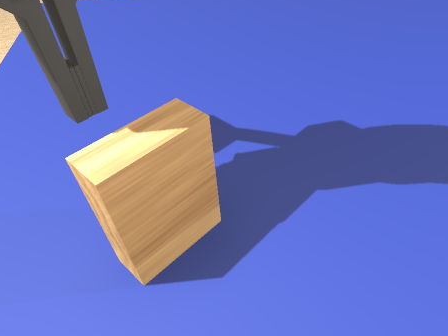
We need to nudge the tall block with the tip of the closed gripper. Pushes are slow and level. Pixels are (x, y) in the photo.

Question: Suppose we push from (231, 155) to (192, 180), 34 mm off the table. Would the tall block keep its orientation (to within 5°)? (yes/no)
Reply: yes
